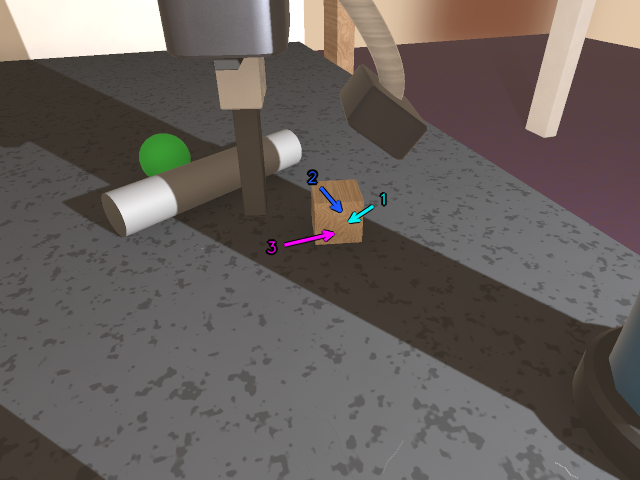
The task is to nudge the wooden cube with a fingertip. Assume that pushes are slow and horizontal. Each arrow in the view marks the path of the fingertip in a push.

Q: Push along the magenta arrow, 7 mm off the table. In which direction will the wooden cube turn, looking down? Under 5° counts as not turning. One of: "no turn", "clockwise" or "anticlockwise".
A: anticlockwise
